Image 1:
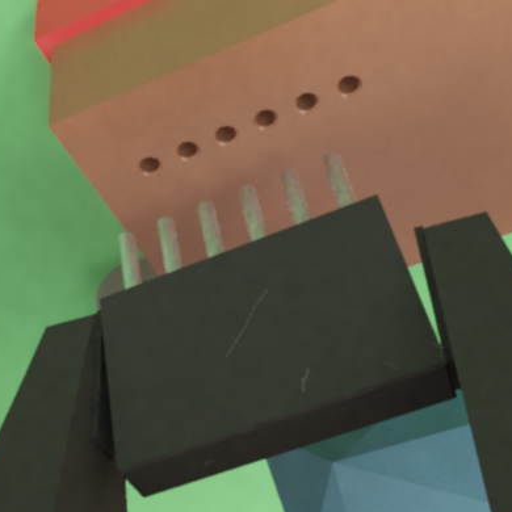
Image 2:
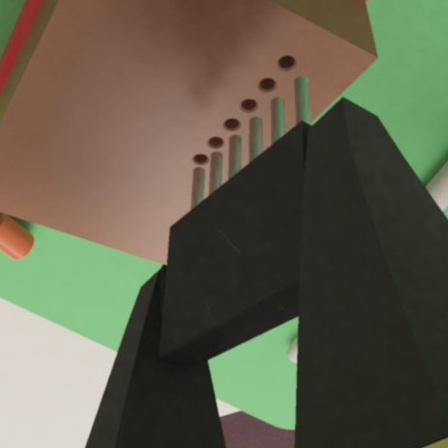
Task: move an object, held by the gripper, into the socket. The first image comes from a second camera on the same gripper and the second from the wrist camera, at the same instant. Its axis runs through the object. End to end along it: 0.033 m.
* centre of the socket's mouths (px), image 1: [245, 128]
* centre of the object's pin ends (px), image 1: [225, 199]
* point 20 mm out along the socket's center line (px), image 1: [266, 250]
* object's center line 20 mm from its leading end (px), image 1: [258, 330]
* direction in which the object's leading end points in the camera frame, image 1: [-0.12, -0.75, 0.65]
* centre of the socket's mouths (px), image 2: [240, 115]
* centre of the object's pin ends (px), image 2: [245, 130]
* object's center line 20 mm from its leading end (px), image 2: [244, 242]
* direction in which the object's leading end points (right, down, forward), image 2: [0.07, -0.85, 0.52]
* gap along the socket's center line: 8.0 mm
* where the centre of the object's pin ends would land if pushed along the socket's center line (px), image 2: [243, 93]
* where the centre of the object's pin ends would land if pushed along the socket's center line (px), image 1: [219, 153]
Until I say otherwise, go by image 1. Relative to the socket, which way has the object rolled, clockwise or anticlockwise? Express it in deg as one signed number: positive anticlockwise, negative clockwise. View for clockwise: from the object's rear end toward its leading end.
-3
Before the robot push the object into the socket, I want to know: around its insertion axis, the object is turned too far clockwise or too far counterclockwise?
Too far clockwise
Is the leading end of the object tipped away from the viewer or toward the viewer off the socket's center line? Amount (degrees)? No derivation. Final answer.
1° away
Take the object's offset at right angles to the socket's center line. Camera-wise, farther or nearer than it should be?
Farther
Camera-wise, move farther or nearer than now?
Nearer
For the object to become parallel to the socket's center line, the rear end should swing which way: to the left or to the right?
left
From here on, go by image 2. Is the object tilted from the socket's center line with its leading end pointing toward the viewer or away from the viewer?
toward
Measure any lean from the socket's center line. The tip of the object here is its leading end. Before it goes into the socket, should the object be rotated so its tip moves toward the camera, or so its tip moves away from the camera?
It should be rotated so its tip moves away from the camera.
